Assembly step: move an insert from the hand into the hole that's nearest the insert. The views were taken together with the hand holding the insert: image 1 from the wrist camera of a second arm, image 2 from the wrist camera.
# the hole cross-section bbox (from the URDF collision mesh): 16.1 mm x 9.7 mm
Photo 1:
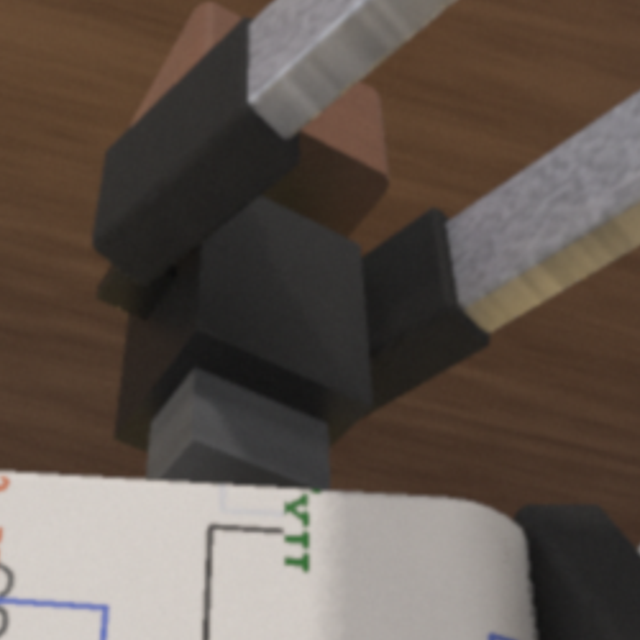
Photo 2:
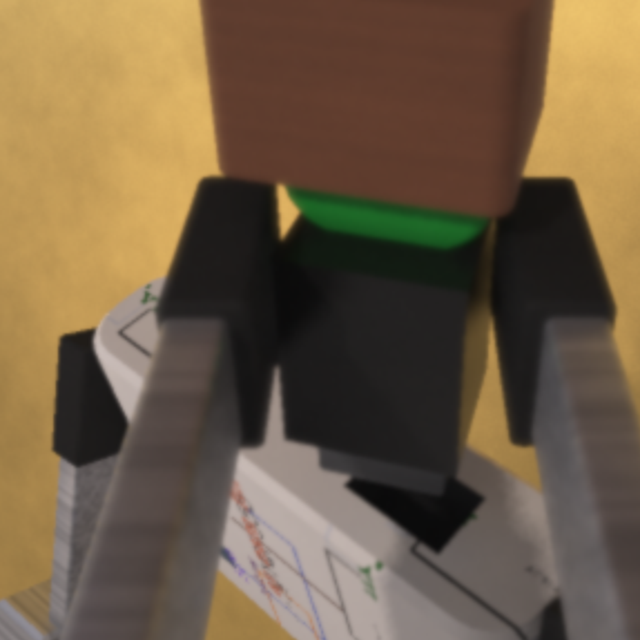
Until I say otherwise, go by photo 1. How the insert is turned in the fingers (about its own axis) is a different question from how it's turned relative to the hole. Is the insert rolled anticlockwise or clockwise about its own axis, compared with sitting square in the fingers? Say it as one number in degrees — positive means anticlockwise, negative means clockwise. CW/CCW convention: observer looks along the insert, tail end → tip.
-16
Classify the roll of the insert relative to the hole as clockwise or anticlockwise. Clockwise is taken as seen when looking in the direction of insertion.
anticlockwise
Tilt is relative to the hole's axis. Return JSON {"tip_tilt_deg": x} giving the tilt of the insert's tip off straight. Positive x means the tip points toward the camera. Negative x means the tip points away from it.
{"tip_tilt_deg": 10}
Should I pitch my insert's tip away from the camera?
Yes.
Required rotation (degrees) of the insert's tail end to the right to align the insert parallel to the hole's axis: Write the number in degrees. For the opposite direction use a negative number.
0
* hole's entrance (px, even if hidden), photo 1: [269, 538]
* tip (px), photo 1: [236, 491]
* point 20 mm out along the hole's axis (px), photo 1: [271, 370]
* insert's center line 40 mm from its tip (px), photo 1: [242, 238]
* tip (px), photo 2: [390, 455]
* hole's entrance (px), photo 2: [413, 491]
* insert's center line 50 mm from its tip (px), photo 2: [391, 97]
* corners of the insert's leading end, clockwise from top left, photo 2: [345, 419], [455, 441], [439, 495], [322, 470]
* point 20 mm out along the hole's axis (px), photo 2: [396, 392]
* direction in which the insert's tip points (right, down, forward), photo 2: [-0.02, 0.85, 0.53]
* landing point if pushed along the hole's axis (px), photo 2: [394, 478]
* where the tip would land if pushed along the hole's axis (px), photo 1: [235, 536]
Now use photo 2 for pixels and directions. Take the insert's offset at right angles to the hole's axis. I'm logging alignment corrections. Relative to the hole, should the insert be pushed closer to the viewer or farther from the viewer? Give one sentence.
It should be pushed closer to the viewer.
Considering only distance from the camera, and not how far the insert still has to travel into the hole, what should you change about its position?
Move it closer to the camera
